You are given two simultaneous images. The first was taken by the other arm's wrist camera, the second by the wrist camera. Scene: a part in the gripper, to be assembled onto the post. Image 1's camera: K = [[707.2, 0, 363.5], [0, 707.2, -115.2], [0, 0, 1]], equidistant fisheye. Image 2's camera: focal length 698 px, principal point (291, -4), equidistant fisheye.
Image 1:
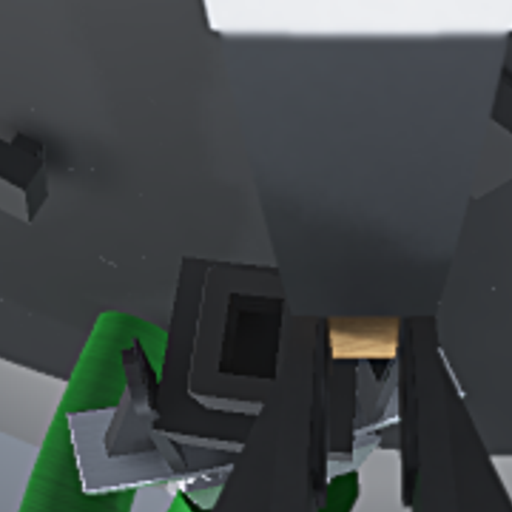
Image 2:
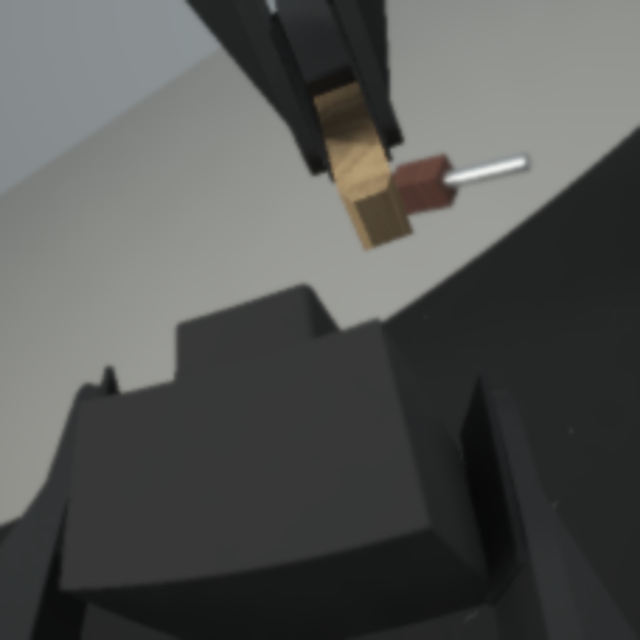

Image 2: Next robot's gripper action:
Roll the part 3 degrees clockwise, as seen from its rear end. Move the part 17 mm to the right and 5 mm toward the viewer. Then guide it straight on.

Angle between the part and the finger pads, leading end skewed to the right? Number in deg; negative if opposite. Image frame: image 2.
-7

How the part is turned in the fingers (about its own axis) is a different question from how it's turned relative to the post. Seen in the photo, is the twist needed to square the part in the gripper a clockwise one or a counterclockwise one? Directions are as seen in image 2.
It's a clockwise twist.

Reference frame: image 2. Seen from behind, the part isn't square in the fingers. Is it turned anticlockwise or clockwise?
anticlockwise
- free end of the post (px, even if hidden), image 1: (364, 316)
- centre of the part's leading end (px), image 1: (251, 335)
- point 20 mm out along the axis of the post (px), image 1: (364, 351)
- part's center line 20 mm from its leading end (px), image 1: (264, 360)
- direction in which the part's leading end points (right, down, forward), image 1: [0.02, -0.78, -0.63]
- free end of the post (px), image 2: (379, 220)
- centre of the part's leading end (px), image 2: (277, 351)
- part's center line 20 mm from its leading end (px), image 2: (292, 485)
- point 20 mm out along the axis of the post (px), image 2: (411, 322)
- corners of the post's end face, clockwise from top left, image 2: (353, 201), (386, 189), (404, 236), (373, 248)
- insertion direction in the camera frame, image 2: [-0.10, -0.38, 0.92]
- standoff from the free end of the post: 17 mm
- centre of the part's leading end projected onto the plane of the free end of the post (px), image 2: (267, 265)
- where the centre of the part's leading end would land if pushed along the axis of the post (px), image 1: (235, 303)

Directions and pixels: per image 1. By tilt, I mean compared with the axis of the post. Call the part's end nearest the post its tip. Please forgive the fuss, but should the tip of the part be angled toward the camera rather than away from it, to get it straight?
No

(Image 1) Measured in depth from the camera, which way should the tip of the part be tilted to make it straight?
Away from the camera
